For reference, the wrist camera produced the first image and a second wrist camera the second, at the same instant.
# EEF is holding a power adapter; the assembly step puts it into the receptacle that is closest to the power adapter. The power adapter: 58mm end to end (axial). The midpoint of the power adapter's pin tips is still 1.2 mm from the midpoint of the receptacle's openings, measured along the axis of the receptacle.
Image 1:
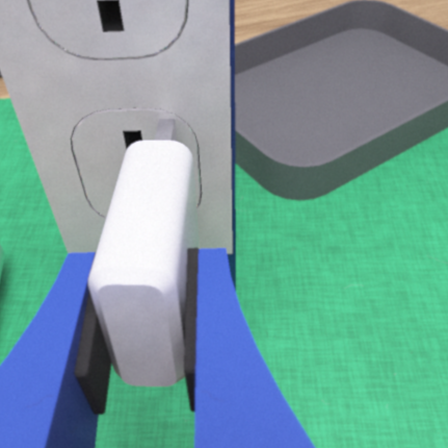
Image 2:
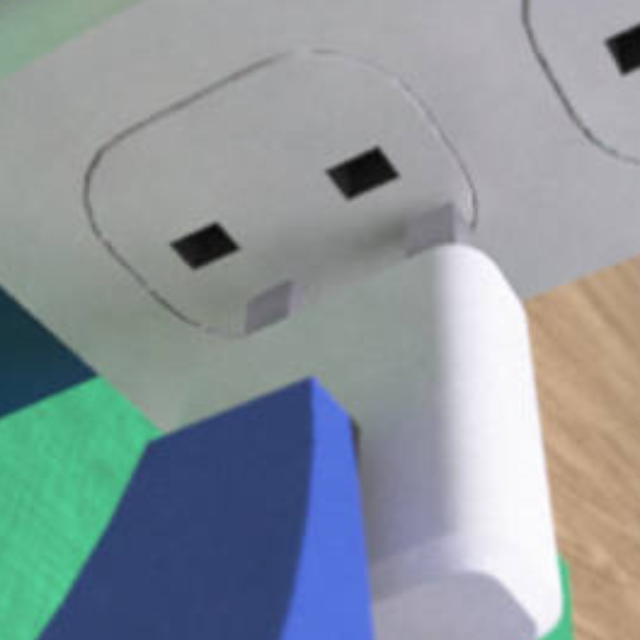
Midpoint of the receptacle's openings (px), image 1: (139, 172)
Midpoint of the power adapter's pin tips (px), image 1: (172, 163)
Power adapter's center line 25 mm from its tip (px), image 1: (161, 224)
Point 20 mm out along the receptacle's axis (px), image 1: (133, 224)
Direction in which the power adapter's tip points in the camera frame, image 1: [0.04, -0.69, 0.73]
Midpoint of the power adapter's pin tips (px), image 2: (357, 260)
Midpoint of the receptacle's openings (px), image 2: (281, 211)
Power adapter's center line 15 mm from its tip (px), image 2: (354, 340)
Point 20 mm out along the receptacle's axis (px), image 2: (263, 330)
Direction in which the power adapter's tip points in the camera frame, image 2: [-0.05, -0.68, 0.73]
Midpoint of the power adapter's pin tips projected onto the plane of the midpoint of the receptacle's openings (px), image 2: (357, 253)
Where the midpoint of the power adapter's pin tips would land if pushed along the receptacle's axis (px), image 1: (172, 160)
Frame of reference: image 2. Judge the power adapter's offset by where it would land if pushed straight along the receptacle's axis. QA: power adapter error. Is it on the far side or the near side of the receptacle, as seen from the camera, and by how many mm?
Far side, 4.9 mm
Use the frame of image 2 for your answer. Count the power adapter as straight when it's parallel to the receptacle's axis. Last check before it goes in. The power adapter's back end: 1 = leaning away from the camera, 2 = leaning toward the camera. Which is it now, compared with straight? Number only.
2
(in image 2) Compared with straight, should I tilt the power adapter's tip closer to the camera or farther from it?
Closer to the camera.
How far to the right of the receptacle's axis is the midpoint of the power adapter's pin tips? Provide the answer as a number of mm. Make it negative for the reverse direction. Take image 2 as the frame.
9.3
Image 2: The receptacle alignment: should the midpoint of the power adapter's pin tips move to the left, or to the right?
Left
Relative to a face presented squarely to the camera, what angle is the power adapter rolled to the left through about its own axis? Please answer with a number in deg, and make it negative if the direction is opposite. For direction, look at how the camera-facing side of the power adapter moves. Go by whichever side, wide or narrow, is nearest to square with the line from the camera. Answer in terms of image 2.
34
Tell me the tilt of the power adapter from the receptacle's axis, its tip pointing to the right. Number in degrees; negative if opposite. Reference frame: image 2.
-1
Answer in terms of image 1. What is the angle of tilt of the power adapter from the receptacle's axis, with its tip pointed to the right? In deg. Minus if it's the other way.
4
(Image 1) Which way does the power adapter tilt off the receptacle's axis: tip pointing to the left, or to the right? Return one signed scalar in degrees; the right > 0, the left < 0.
4
